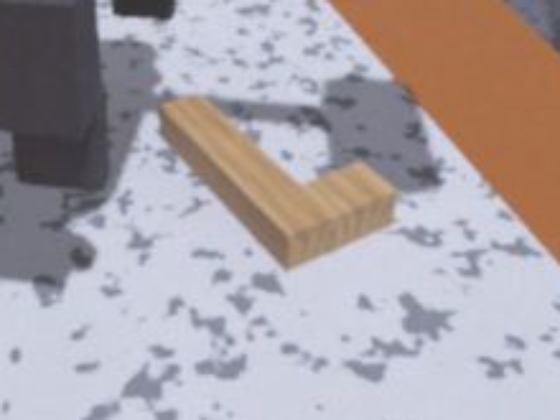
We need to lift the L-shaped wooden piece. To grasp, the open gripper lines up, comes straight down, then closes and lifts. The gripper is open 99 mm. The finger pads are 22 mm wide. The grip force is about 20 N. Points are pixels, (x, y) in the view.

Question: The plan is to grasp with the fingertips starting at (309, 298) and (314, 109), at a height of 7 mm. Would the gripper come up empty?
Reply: No
